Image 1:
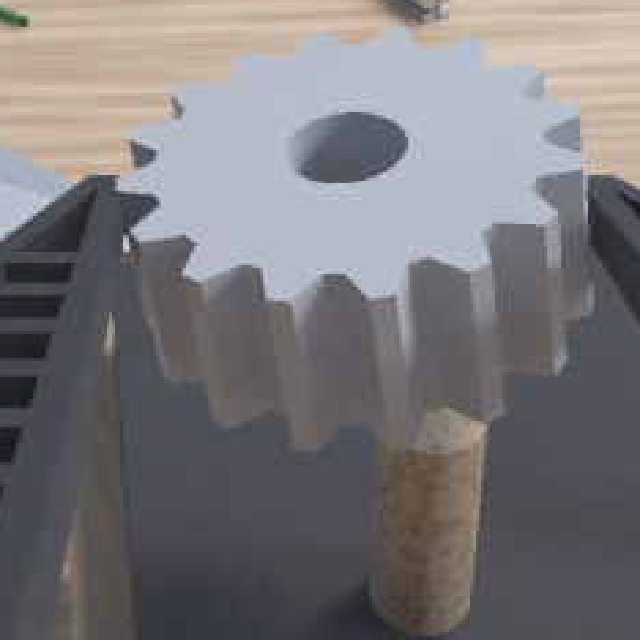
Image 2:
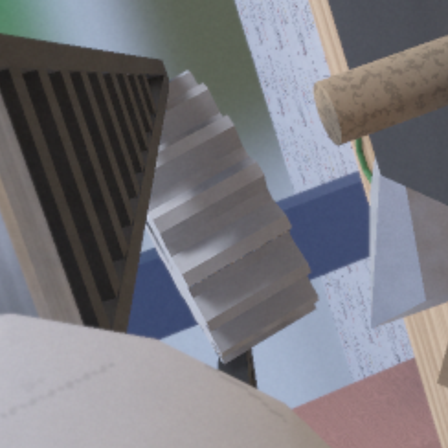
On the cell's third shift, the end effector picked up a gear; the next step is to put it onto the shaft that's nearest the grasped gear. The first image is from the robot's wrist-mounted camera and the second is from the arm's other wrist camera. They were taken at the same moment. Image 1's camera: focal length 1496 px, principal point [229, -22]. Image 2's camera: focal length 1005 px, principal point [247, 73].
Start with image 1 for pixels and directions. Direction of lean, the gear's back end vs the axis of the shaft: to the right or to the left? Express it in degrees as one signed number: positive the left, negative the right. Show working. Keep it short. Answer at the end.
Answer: Leading end at [365, 286]
10 mm back along its center line: [355, 213]
If it were straight, that would be at [369, 210]
The difference has a component of 13.5 px to the left
At about 9.41 px/mm, that's 13.5 / 9.41 = 1.4 mm
Its back end leans asin(1.4 / 10) = 8° that way, so its leading end points to the right
Final answer: 8
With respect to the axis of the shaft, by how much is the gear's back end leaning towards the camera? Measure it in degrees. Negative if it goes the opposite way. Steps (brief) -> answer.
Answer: If it were straight, the gear would be seen about 53° from end-on
It's seen about 50° from end-on
Its back end leans 53 - 50 = 3° nearer to the camera, so its leading end points further from the camera
Final answer: 3
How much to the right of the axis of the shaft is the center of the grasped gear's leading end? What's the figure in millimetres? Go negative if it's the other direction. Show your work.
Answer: Leading end at [365, 286], shaft at [432, 415]
Gap along the axis ≈ 17.9 mm
Pushed straight on, it lands at [359, 413]
Its miss has a component of 73.6 px to the left
Scale that way ≈ 8.79 px/mm
Offset = 73.6 / 8.79 = 8.4 mm
Final answer: -8.4
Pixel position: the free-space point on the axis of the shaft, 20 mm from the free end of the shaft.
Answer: [443, 273]
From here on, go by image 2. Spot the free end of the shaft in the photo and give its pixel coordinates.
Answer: [327, 113]
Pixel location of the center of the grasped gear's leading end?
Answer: [247, 189]
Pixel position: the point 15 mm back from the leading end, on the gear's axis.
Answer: [174, 230]
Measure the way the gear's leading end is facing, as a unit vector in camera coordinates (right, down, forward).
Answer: [0.86, -0.46, 0.19]
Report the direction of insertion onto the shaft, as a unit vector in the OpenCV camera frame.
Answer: [0.93, -0.32, 0.20]
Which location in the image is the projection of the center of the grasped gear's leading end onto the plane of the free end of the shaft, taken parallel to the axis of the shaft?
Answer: [338, 155]
